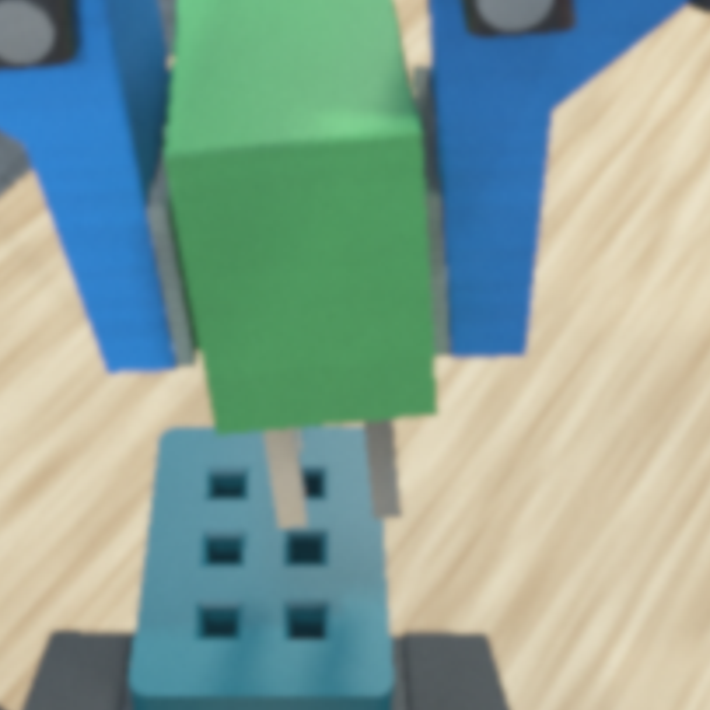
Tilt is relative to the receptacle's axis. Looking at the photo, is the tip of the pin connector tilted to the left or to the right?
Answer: To the right.
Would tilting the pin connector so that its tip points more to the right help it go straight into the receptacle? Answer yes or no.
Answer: no
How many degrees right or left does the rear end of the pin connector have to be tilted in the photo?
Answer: 5° right.
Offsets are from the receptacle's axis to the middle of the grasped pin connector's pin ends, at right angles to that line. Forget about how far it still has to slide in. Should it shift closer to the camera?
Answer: No
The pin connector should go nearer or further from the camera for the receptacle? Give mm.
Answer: Further, 0.7 mm.
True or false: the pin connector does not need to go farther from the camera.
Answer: False
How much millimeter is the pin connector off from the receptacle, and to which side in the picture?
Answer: 6.6 mm to the right
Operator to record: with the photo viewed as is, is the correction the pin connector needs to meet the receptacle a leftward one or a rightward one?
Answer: Leftward
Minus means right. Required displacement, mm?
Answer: 6.6 mm
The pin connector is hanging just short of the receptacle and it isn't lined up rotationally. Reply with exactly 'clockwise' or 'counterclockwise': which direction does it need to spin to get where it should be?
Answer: clockwise
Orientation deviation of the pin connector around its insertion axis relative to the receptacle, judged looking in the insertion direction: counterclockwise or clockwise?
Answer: counterclockwise
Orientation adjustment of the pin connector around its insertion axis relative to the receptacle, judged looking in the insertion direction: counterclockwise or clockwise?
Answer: clockwise
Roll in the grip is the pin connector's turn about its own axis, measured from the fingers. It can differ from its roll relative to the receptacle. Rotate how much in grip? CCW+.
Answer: -4°
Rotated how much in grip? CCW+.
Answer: +4°
